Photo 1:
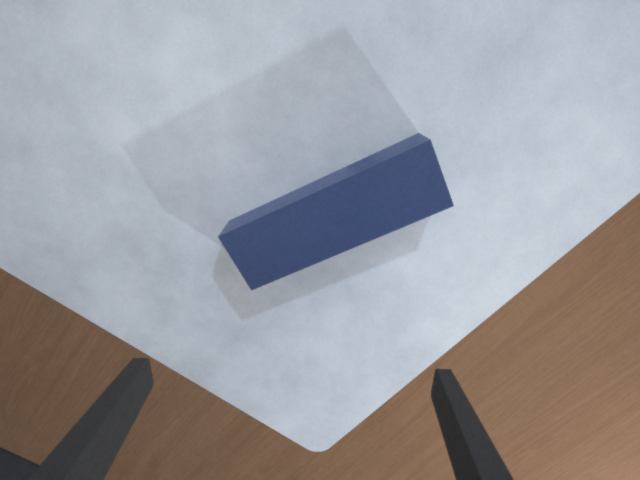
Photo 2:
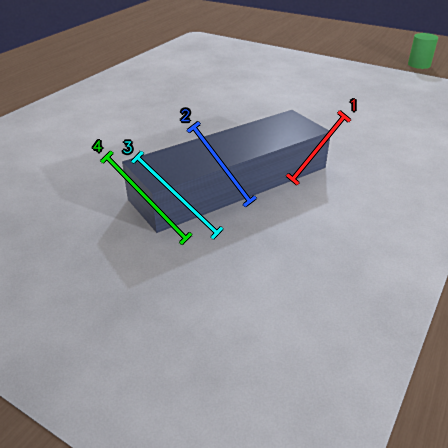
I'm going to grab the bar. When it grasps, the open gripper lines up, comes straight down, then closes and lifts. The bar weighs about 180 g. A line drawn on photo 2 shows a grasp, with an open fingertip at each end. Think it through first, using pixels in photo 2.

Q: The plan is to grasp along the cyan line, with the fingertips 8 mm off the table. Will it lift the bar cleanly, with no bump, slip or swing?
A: Open fingertips: [137, 157] and [217, 232]
Way in: clear.
The fingers overlap it by 23 mm from their tips.
Width at the pads: 44 mm
Once gripped, the pads press on it head-on.
Weight: about 180 g
Center of mass: [231, 164], 46 mm horizontally from the middle of where it's gripped
The pads can hold that.
Answer: Yes.
